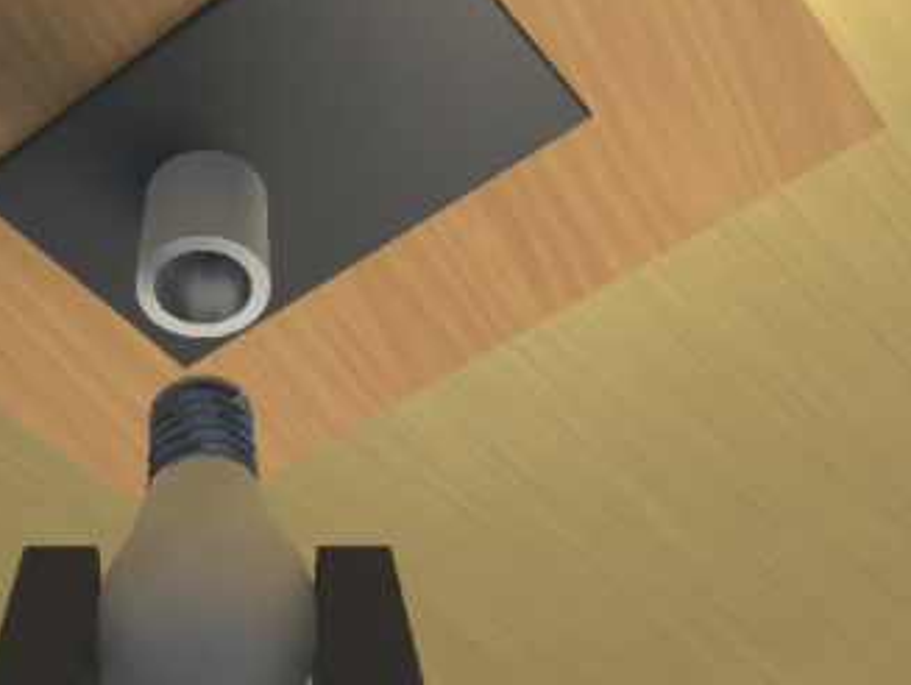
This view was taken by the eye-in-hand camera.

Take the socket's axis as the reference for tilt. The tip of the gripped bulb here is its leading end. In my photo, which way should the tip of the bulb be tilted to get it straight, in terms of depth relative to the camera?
Toward the camera
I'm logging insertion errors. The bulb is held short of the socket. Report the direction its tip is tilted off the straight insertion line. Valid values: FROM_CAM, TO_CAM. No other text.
FROM_CAM
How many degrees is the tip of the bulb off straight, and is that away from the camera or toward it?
5°, away from the camera
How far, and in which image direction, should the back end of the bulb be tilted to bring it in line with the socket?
3° to the left
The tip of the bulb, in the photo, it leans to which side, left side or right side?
left
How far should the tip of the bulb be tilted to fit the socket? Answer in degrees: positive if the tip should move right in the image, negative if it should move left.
+3°
